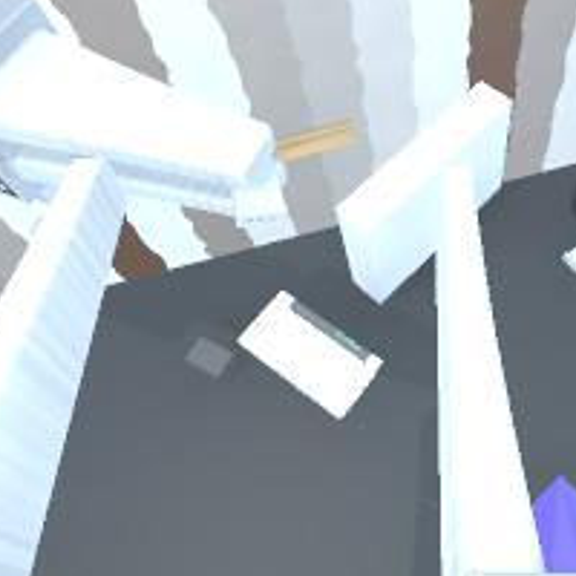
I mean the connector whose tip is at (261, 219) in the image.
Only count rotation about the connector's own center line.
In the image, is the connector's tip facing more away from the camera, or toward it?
Toward
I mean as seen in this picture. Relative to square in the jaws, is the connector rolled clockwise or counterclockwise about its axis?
Clockwise
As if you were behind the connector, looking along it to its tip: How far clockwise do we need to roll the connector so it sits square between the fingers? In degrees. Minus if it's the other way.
18
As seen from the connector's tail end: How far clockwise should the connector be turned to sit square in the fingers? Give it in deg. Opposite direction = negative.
18
